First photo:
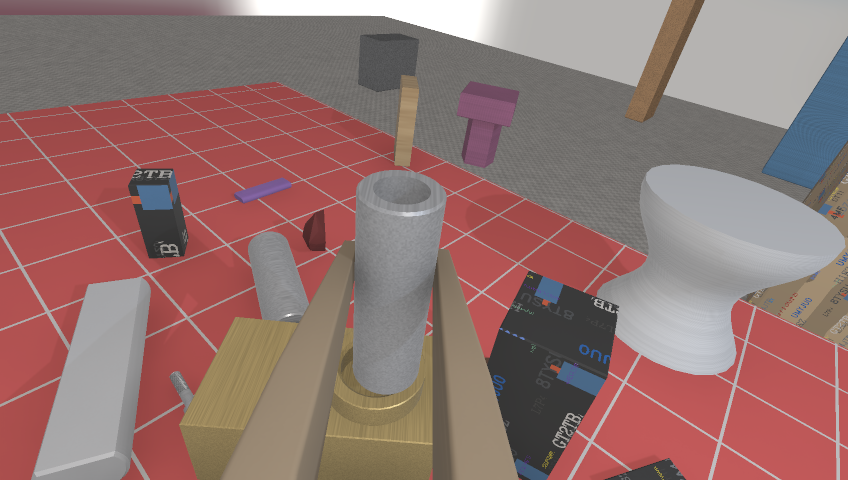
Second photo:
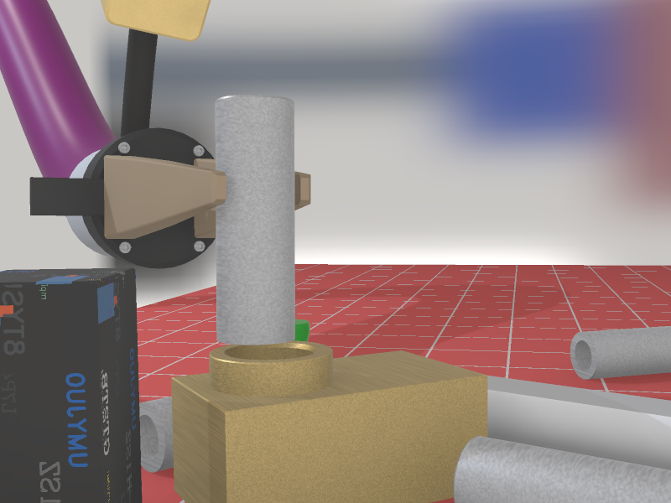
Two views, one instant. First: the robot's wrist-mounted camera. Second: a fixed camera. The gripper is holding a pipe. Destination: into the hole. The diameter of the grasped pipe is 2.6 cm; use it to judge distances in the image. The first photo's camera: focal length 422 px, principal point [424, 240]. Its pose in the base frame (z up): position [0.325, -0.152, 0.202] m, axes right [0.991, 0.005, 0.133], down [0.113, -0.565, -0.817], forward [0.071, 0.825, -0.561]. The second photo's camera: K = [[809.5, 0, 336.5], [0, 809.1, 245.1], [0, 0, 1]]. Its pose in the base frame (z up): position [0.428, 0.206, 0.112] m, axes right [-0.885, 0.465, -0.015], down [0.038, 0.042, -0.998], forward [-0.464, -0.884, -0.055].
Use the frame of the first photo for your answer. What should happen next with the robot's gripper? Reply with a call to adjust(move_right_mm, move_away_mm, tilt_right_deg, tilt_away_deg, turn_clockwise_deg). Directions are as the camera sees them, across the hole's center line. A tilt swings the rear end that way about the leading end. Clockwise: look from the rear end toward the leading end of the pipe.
adjust(-4.0, 3.3, 1, 1, 0)
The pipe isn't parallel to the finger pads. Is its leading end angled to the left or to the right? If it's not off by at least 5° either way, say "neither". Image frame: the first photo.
neither
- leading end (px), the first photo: [386, 365]
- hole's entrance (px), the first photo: [376, 364]
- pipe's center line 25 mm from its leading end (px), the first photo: [390, 321]
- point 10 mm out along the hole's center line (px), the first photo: [378, 347]
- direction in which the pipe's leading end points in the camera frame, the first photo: [-0.11, 0.81, 0.58]
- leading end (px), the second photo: [256, 339]
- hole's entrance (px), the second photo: [271, 350]
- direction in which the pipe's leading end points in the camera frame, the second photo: [0.00, 1.00, 0.03]
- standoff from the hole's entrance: 3.8 mm
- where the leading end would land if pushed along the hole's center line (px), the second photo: [256, 350]
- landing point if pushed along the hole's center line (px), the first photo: [385, 371]
